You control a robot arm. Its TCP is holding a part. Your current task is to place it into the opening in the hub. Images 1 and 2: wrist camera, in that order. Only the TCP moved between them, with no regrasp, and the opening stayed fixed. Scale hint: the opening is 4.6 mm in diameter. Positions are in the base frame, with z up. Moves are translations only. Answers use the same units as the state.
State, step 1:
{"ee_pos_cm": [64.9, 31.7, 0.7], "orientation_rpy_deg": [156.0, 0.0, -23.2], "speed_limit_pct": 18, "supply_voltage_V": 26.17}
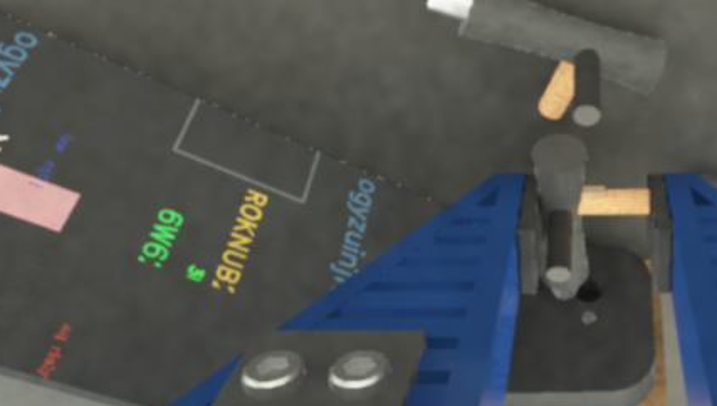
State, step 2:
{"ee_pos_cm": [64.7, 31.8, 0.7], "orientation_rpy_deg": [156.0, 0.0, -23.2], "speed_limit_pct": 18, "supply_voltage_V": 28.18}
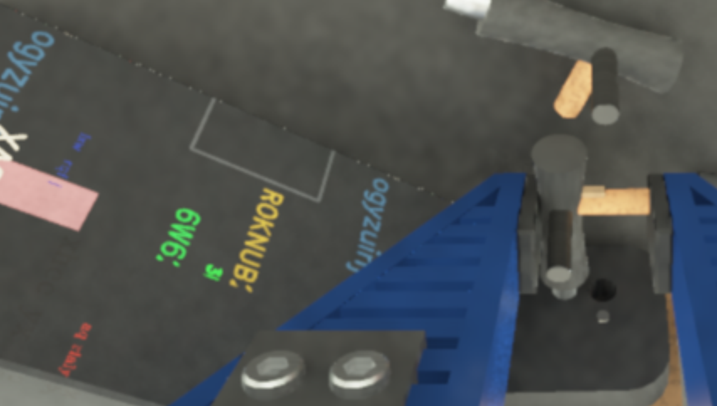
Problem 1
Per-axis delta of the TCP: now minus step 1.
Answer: [-0.2, 0.1, 0.0]
